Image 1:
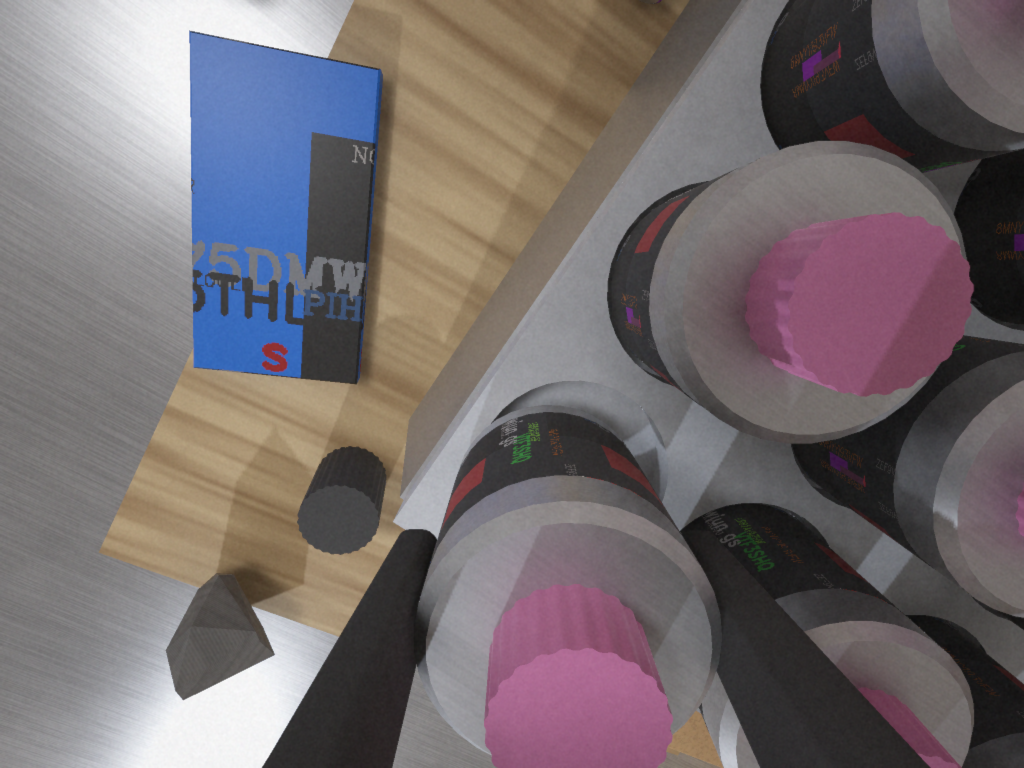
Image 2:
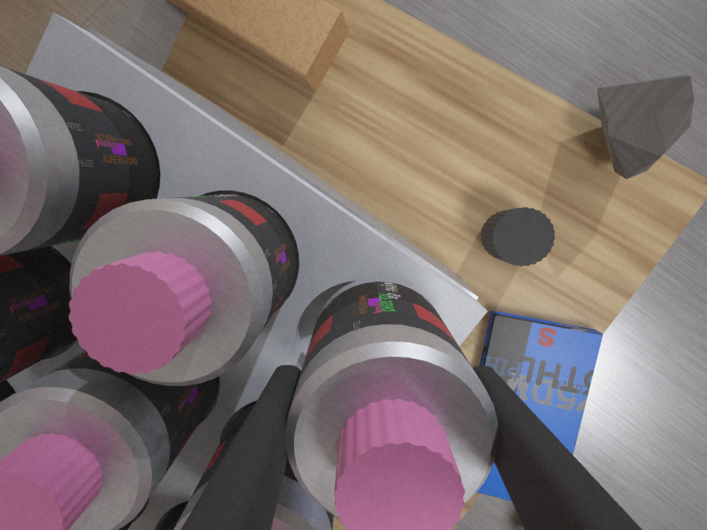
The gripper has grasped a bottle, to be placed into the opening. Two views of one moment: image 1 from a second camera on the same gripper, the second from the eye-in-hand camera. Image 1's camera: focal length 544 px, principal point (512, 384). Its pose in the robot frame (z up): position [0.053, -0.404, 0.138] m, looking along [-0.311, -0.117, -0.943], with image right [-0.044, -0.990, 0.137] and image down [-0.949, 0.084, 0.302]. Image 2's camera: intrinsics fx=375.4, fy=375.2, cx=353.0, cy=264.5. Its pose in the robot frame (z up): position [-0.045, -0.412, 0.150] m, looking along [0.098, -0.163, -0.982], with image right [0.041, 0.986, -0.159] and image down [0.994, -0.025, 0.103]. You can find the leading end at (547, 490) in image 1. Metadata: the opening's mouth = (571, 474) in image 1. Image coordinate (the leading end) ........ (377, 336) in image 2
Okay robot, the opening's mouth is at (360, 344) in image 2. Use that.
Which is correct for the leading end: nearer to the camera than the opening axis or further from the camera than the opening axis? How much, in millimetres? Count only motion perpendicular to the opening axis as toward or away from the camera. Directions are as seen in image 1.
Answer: further, 2.2 mm

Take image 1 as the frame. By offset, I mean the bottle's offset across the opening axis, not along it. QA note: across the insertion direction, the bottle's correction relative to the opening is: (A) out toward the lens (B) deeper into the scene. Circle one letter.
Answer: A

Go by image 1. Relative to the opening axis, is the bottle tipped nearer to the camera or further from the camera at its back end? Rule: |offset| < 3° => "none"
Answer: none

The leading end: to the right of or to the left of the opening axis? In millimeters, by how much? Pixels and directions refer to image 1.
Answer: left, 6.2 mm
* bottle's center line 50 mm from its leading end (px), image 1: (565, 634)
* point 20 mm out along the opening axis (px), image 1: (581, 513)
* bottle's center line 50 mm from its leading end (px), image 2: (390, 434)
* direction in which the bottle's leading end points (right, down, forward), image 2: [0.01, -0.21, 0.98]
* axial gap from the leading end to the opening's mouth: 1.3 mm
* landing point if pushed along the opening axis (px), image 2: (377, 334)
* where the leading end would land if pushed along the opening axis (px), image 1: (546, 488)

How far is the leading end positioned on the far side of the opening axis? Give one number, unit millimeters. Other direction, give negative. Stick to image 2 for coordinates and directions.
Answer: -3.0
